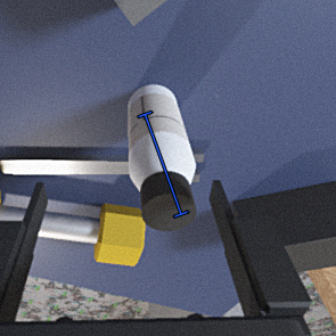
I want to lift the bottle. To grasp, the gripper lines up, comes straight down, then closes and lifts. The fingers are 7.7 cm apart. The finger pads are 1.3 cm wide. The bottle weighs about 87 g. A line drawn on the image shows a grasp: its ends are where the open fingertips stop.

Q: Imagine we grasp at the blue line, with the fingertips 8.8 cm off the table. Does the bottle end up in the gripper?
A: Yes
